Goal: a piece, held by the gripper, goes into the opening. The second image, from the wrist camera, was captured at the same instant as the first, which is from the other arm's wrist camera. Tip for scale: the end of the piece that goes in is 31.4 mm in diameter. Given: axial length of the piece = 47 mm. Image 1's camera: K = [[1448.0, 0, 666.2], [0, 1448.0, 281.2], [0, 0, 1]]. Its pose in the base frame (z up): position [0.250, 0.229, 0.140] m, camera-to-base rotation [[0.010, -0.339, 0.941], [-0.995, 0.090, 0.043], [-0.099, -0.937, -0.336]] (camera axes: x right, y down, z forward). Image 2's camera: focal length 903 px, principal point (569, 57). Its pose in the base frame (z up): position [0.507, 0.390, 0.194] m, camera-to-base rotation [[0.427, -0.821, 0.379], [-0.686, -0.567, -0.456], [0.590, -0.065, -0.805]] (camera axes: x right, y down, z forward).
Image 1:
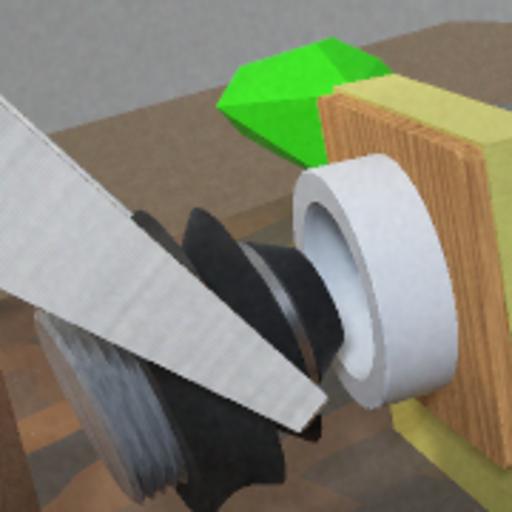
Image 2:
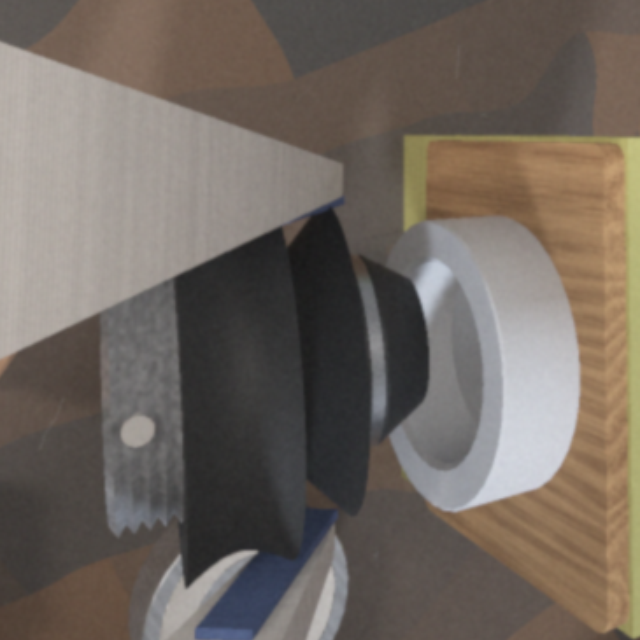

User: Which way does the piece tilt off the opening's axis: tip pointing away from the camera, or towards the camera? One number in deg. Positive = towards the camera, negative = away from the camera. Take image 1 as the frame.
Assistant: 0

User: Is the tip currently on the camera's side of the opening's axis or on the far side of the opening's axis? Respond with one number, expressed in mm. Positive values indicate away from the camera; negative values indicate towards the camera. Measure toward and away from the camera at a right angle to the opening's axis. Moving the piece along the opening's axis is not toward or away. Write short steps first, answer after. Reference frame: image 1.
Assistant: Image 1: tip at (315, 296), opening at (337, 291)
Image 2: tip at (411, 339), opening at (430, 361)
Let g be the gap along the axis, d the offset away from image 1's camera, and s the offset downward in image 1
s ≈ -0.1 mm
In image 1 it looks 4.2 mm out along the axis: 0.96 g + 0.27 d = 4.2
In image 2 it looks -4.1 mm across the axis (down is positive): -1.0 d + 0.05 s = -4.1
Solving: g = 3.2 mm, d = 4.1 mm
So: 4.1

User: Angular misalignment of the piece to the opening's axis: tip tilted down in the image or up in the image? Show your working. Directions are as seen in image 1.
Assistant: Tip at (315, 296)
30 mm back along its center line: (172, 367)
If it were straight, that would be at (161, 338)
The difference has a component of 30.4 px down in the image
At about 5.38 px/mm, that's 30.4 / 5.38 = 5.7 mm
Its rear end leans asin(5.7 / 30) = 11° that way, so its tip points up in the image
So: Up

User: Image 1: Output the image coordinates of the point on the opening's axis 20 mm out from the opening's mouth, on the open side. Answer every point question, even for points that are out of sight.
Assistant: (235, 319)

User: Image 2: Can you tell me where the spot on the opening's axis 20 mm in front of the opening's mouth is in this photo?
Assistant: (319, 380)

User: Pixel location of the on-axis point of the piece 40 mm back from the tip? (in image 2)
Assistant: (158, 383)

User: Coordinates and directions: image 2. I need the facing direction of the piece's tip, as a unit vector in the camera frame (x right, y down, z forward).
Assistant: [0.90, -0.03, 0.44]

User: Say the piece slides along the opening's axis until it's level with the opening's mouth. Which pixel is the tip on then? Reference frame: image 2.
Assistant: (427, 336)

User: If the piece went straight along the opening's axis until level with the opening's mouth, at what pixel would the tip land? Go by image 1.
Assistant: (331, 292)
